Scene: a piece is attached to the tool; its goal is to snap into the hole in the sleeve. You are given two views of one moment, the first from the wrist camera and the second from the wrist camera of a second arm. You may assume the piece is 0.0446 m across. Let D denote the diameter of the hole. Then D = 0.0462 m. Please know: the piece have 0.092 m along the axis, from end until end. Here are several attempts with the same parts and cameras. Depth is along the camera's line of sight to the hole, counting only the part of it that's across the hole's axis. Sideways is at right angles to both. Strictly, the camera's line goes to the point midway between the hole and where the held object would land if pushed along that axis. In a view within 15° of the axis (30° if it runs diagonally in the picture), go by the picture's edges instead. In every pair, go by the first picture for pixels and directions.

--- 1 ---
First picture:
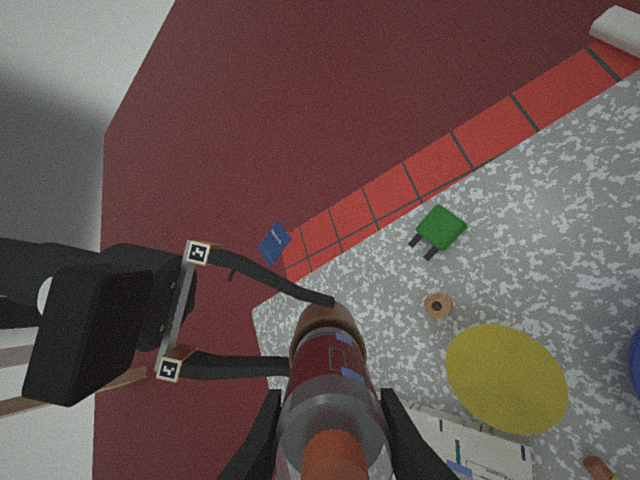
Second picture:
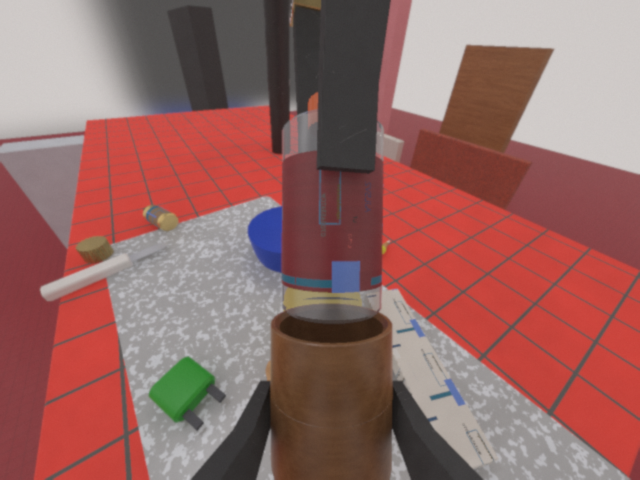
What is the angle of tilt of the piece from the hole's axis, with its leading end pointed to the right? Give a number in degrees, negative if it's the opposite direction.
0
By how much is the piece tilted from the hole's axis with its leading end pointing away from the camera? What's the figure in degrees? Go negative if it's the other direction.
-1
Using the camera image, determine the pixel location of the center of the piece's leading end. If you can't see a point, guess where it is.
(328, 359)

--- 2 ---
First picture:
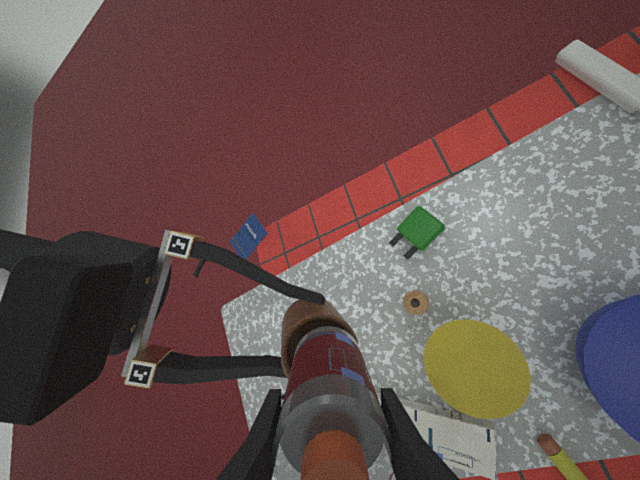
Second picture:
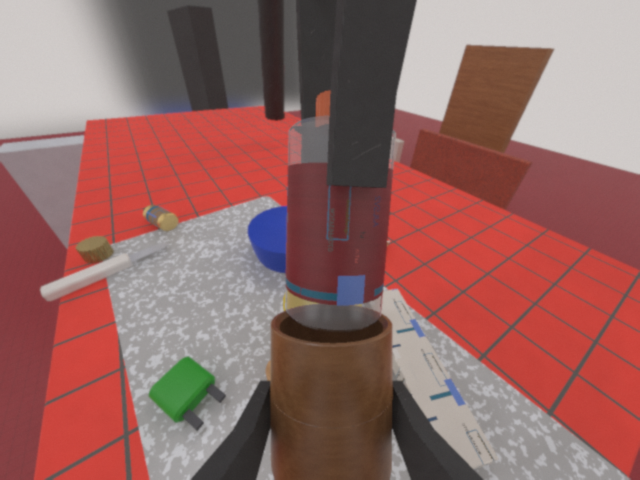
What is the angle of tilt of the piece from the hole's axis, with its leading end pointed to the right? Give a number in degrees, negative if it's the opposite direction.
8
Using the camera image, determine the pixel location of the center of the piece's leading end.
(327, 358)

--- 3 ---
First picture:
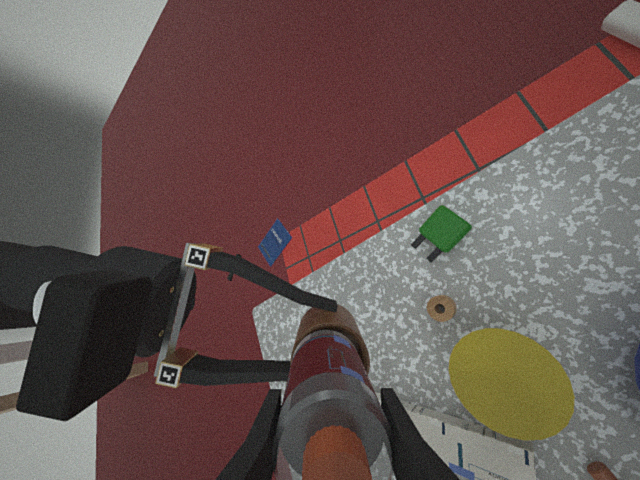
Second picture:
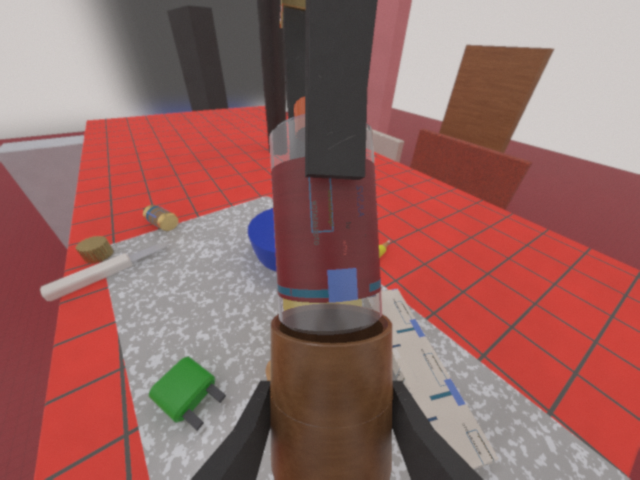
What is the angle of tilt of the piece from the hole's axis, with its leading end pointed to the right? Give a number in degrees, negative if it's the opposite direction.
-1
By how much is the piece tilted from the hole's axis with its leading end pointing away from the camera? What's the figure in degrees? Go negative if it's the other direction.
3
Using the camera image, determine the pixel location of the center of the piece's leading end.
(325, 363)

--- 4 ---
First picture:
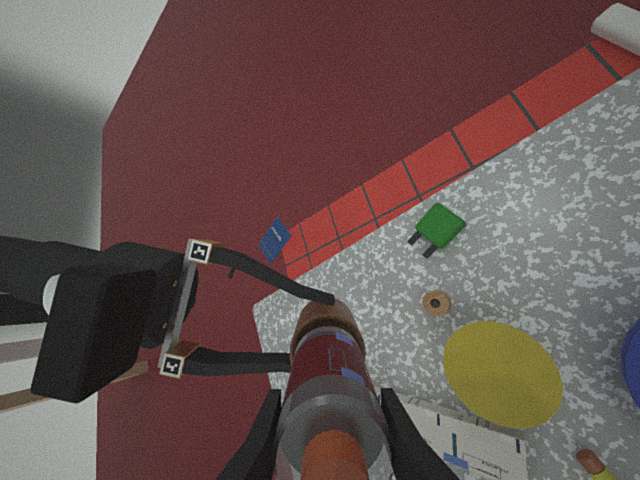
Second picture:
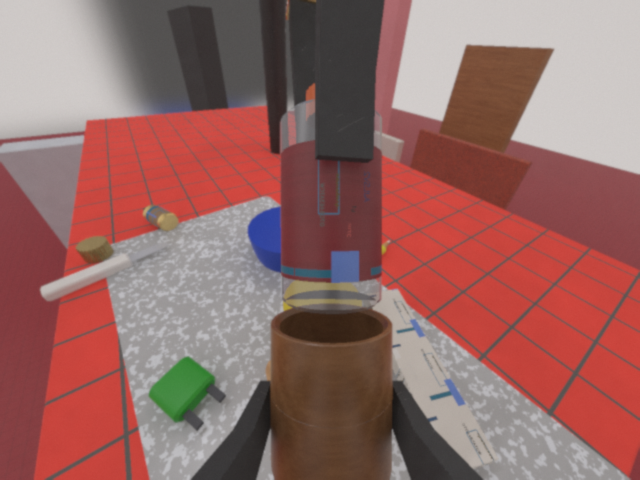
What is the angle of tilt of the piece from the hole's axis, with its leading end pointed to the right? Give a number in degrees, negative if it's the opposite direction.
0
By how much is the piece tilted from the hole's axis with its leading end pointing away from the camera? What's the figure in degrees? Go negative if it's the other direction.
0
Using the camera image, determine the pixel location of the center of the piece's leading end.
(327, 358)

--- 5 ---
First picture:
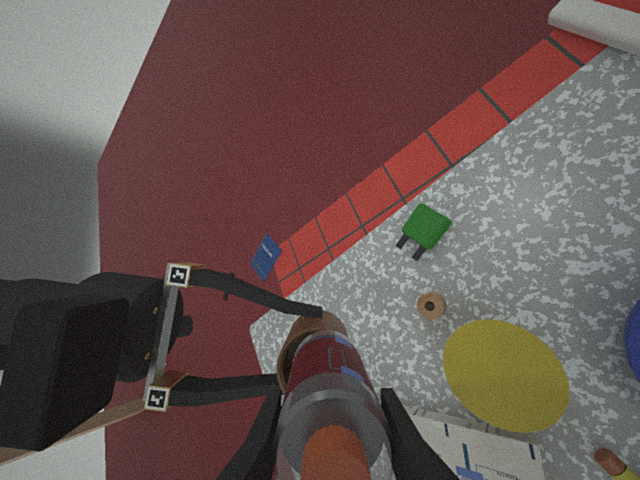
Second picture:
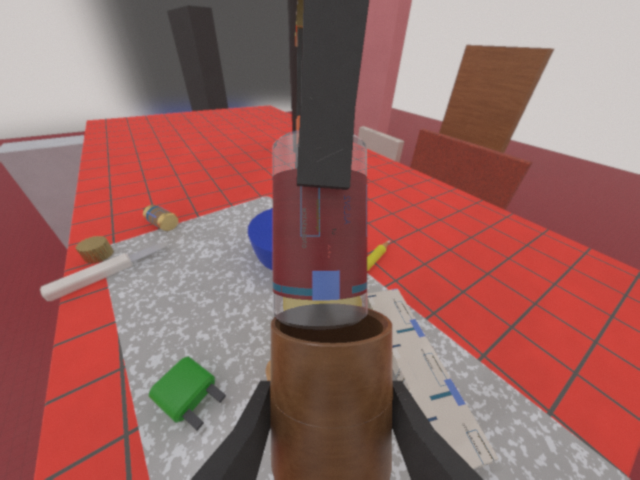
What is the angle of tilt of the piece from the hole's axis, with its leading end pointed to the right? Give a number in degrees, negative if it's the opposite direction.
-1
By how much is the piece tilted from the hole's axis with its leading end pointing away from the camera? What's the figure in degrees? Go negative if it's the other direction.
0
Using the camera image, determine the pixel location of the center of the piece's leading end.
(327, 363)
